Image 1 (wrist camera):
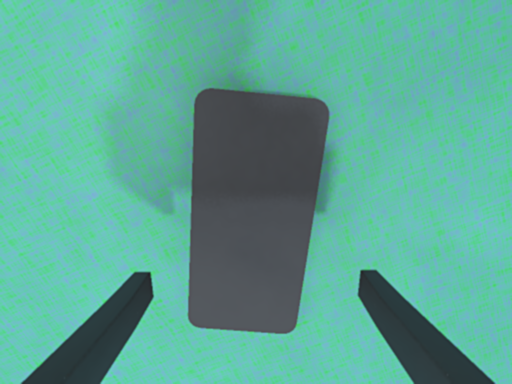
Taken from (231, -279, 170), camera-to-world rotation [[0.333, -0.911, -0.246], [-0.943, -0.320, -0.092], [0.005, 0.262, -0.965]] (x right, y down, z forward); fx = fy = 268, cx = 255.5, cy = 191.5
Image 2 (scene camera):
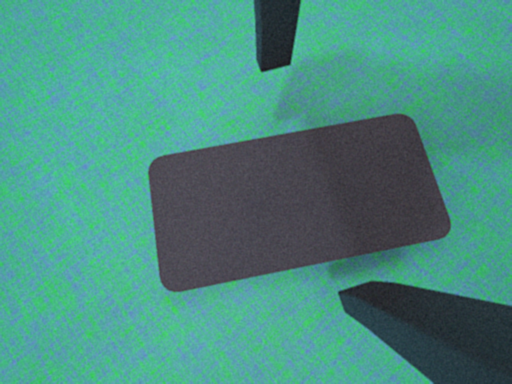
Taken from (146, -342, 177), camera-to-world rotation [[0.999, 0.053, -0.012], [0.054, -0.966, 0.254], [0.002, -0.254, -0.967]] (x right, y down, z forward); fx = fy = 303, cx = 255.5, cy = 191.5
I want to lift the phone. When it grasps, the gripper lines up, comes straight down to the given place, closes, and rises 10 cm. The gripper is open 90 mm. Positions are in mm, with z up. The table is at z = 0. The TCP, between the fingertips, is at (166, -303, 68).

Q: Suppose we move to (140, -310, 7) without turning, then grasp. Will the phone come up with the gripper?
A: Yes

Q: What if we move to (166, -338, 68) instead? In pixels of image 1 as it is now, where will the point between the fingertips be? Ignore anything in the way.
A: (329, 306)
